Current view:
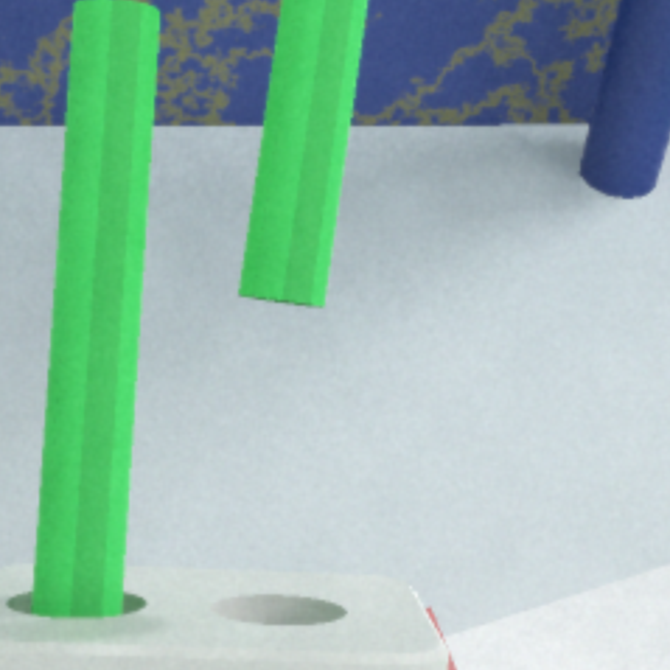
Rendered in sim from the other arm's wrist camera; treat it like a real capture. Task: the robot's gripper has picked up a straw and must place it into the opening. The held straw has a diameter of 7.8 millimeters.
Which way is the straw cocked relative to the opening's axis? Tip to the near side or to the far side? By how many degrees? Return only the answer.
near side, 1°

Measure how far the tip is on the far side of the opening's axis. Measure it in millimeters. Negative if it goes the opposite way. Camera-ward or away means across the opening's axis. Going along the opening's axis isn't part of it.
-1.4

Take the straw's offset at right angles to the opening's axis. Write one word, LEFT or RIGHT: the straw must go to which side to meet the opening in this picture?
RIGHT

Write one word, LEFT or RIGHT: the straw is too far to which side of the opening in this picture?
LEFT

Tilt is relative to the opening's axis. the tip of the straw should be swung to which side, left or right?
right
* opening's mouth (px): (279, 609)
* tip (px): (281, 301)
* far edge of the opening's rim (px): (279, 594)
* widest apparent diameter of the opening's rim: 136 px
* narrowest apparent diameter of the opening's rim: 31 px
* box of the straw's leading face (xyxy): [238, 295, 324, 307]
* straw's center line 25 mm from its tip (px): (320, 33)
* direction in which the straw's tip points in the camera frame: [-0.14, 0.98, -0.11]
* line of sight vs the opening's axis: 78°
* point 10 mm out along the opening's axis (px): (284, 495)
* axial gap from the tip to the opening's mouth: 27.4 mm
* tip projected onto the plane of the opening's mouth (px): (264, 612)
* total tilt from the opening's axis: 5°
